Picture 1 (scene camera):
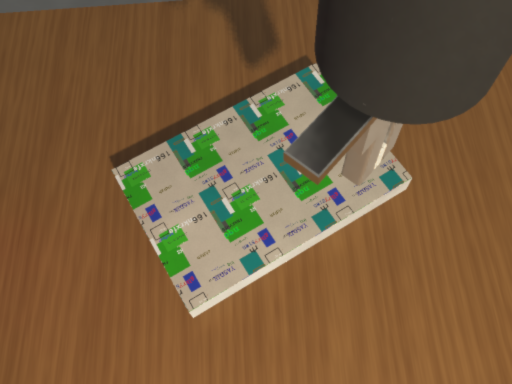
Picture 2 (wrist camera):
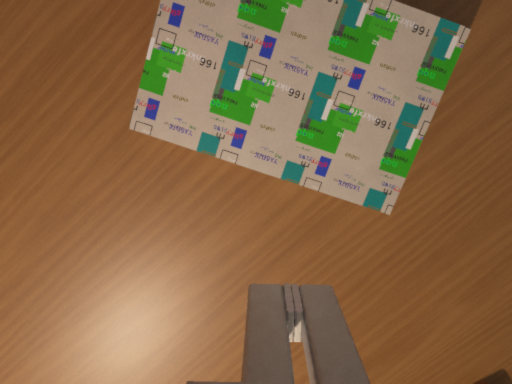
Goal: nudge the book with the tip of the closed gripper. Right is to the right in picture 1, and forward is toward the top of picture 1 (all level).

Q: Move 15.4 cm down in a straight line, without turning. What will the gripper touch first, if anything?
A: The table
